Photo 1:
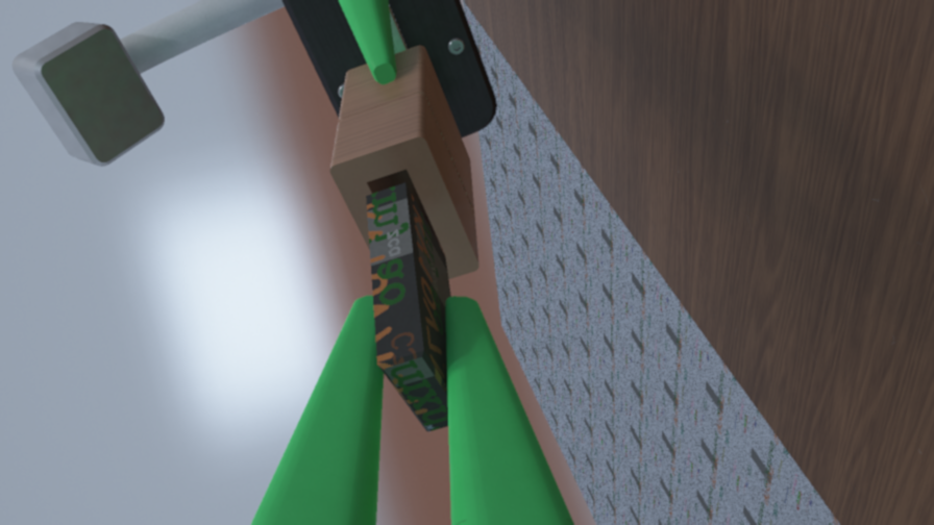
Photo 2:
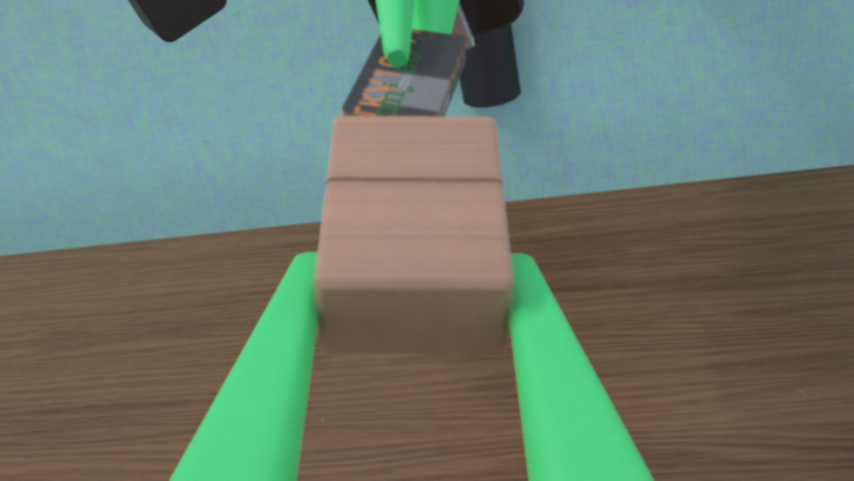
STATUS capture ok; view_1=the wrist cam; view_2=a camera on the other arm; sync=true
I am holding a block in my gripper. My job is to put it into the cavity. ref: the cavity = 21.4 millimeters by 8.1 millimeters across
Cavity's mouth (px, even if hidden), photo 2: (414, 154)
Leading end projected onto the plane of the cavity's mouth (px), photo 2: (385, 164)
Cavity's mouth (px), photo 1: (407, 220)
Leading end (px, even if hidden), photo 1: (407, 225)
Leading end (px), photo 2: (387, 129)
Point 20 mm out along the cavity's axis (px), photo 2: (415, 98)
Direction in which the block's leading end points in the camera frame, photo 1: [-0.12, -0.74, 0.67]
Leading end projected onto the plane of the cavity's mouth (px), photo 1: (408, 191)
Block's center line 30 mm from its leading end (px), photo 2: (419, 57)
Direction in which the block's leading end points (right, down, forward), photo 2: [-0.22, 0.67, -0.70]
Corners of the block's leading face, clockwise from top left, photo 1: (370, 194), (403, 183), (441, 253), (410, 262)
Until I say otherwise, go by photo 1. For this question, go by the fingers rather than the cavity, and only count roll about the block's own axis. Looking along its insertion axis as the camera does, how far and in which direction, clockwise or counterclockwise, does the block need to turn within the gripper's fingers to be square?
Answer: It needs to turn 21° clockwise in the fingers.
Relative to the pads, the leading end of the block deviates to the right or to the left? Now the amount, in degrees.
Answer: Left, 5°
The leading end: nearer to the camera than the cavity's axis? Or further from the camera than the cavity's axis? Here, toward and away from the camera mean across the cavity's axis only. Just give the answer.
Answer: Nearer
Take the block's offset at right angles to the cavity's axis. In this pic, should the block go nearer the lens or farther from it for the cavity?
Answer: Farther
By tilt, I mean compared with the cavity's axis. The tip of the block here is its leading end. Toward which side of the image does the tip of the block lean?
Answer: Left
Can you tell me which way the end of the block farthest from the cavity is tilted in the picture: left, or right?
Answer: Right
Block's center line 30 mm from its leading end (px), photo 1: (421, 358)
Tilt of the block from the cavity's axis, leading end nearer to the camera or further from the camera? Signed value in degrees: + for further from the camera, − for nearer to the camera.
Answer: -12
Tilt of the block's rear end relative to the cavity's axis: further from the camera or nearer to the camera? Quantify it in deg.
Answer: Further, 12°
